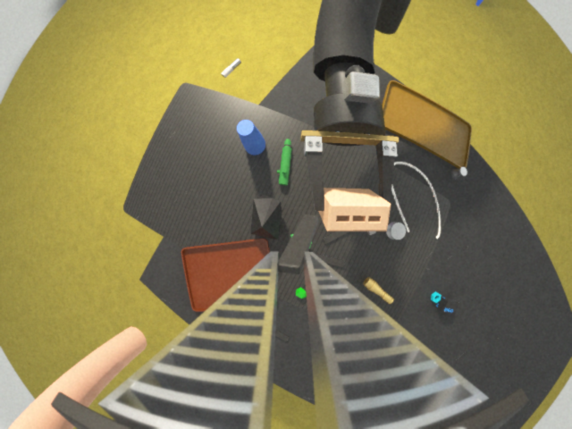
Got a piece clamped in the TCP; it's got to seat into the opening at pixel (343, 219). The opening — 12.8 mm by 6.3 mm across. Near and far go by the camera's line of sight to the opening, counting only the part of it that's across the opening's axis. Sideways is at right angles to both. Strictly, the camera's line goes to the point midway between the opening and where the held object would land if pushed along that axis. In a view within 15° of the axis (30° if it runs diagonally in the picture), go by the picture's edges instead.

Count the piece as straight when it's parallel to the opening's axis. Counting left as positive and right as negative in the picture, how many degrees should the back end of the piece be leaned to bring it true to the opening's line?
-12°

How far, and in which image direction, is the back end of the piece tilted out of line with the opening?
12° to the left

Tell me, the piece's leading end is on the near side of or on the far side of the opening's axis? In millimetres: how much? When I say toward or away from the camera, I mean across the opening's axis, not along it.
24.0 mm to the near side

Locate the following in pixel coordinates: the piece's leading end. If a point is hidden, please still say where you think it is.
(311, 217)

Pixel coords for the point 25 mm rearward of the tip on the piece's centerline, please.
(306, 228)

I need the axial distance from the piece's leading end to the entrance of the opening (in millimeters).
23.2

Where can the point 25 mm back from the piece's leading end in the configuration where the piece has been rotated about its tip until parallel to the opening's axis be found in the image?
(315, 228)

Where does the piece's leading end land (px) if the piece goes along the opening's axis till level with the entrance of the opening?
(309, 209)
